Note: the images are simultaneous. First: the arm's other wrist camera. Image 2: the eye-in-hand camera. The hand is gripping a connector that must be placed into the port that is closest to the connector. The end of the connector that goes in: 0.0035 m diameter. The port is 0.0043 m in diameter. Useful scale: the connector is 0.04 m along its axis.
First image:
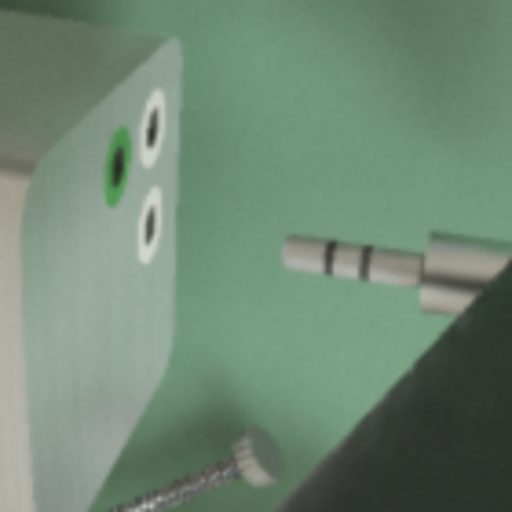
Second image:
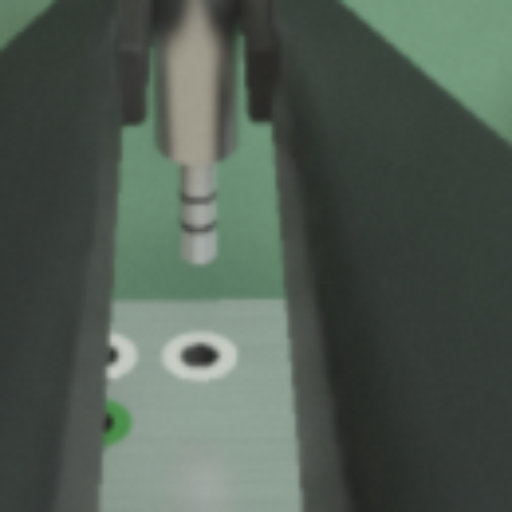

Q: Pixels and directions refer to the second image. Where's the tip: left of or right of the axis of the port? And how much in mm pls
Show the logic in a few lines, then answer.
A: Tip at x=198, y=257, port at x=199, y=356
Gap along the axis ≈ 13.9 mm
Pushed straight in, it lands at x=199, y=359
Its miss has a component of 0.3 px left
Scale that way ≈ 9.65 px/mm
Offset = 0.3 / 9.65 = 0.0 mm
Final answer: 0.0 mm

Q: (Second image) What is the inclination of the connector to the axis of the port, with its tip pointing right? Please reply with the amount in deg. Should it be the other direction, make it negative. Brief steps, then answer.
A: Tip at x=198, y=257
20 mm back along its center line: x=196, y=88
If it were straight, that would be at x=196, y=88
The difference has a component of 0.0 px left
At about 10.84 px/mm, that's 0.0 / 10.84 = 0.0 mm
Its tail end leans asin(0.0 / 20) = 0° that way
Final answer: 0

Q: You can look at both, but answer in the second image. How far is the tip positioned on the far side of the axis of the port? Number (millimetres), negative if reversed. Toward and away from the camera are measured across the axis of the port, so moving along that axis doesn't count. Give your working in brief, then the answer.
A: The second image: tip at x=198, y=257, port at x=199, y=356
The first image: tip at x=284, y=250, port at x=150, y=225
Let g be the gap along the axis, d the offset away from the second image's camera, and s the offset to the right in the second image
s ≈ 0.0 mm
In the second image it looks 10.1 mm out along the axis: 0.75 g + 0.66 d = 10.1
In the first image it looks 13.3 mm out along the axis: 0.96 g + 0.24 d + 0.12 s = 13.3
Solving: g = 14.0 mm, d = -0.6 mm
Final answer: -0.6
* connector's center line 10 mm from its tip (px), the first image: x=385, y=265
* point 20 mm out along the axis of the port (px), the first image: x=346, y=257
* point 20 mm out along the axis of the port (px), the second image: x=198, y=205
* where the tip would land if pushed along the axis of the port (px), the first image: x=148, y=227
